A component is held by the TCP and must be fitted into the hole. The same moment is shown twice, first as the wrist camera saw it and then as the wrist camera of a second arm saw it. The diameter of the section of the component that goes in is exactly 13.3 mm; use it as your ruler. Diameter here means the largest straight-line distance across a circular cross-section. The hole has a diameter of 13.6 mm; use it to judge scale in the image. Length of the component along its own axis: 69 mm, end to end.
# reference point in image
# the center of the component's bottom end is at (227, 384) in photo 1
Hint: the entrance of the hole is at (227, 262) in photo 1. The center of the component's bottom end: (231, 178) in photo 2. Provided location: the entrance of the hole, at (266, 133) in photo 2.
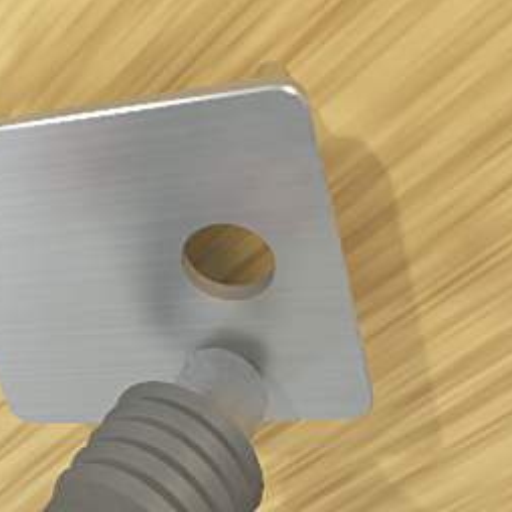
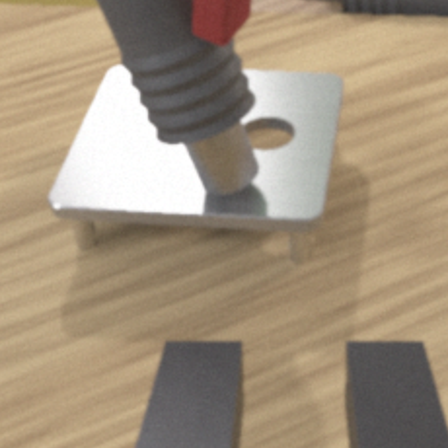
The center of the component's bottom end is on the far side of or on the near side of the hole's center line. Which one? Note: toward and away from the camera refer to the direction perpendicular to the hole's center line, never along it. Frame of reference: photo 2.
Near side
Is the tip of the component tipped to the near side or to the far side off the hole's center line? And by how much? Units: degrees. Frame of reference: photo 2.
10° to the near side
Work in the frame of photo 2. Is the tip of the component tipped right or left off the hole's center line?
Right
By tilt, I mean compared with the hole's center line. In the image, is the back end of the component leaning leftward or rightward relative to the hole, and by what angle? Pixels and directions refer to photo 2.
Leftward, 16°
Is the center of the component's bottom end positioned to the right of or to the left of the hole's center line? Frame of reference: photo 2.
Left
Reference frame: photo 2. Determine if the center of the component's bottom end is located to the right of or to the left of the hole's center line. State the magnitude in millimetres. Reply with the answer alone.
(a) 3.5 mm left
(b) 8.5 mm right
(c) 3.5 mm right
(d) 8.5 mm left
d
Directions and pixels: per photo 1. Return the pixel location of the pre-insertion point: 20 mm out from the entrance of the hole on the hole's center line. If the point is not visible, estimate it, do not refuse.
(217, 359)
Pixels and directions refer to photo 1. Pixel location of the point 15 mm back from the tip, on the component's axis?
(186, 450)
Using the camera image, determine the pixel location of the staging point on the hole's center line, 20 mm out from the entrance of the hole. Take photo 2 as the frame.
(261, 56)
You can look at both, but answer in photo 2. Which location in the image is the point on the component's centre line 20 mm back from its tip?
(196, 96)
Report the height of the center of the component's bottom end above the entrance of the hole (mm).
2.2
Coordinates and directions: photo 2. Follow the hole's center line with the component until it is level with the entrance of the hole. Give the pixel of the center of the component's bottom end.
(232, 186)
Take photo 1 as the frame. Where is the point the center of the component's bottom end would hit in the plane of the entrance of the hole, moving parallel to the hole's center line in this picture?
(228, 373)
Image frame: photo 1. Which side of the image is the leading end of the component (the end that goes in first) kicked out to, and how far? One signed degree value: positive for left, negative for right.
-19°
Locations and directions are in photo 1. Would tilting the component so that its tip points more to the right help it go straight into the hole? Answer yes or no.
no
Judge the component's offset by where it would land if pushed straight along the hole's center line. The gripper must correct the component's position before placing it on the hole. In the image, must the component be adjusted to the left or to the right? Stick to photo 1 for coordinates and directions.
To the left
